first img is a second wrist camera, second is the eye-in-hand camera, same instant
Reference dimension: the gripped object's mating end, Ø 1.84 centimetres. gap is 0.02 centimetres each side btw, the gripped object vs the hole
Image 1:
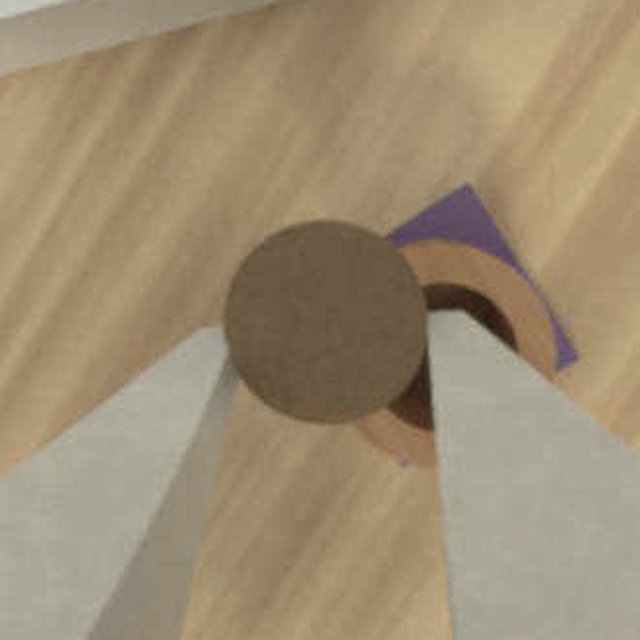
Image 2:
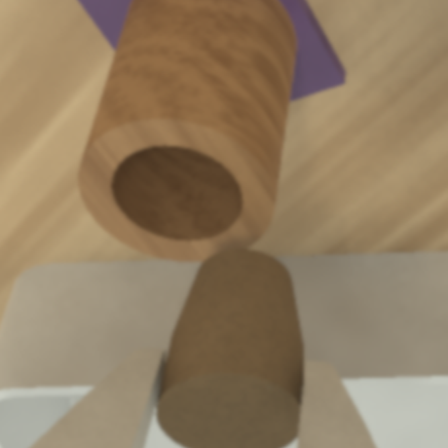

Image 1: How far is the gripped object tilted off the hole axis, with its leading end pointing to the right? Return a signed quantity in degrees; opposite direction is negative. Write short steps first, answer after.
Leading end at (349, 302)
20 mm back along its center line: (330, 318)
If it were straight, that would be at (337, 318)
The difference has a component of 7.5 px to the left
At about 10.1 px/mm, that's 7.5 / 10.1 = 0.7 mm
Its rear end leans asin(0.7 / 20) = 2° that way, so its leading end points to the right
Final answer: 2
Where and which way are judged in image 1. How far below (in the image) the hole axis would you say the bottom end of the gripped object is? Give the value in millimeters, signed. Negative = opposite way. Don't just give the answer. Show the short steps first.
Leading end at (349, 302), hole at (442, 358)
Gap along the axis ≈ 8.3 mm
Pushed straight in, it lands at (353, 297)
Its miss has a component of 60.1 px toward the top of the picture
Scale that way ≈ 7.97 px/mm
Offset = 60.1 / 7.97 = 7.5 mm
Final answer: -7.5
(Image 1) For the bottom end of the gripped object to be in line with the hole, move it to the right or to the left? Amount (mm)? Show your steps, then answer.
Leading end at (349, 302), hole at (442, 358)
Gap along the axis ≈ 8.3 mm
Pushed straight in, it lands at (353, 297)
Its miss has a component of 89.5 px to the left
Scale that way ≈ 8.02 px/mm
Offset = 89.5 / 8.02 = 11.2 mm
Final answer: right, 11.2 mm
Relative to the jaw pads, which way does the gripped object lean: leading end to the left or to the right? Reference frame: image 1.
right
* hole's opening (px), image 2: (177, 195)
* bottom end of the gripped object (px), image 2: (244, 281)
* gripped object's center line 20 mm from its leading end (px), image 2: (233, 389)
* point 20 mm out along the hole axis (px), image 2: (155, 296)
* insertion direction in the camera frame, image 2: [-0.01, -0.75, 0.66]
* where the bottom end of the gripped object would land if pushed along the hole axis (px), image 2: (250, 241)
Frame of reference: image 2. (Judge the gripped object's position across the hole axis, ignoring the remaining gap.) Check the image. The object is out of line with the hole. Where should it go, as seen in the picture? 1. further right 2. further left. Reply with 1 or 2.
2
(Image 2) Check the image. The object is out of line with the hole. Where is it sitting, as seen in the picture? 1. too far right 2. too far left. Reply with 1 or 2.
1
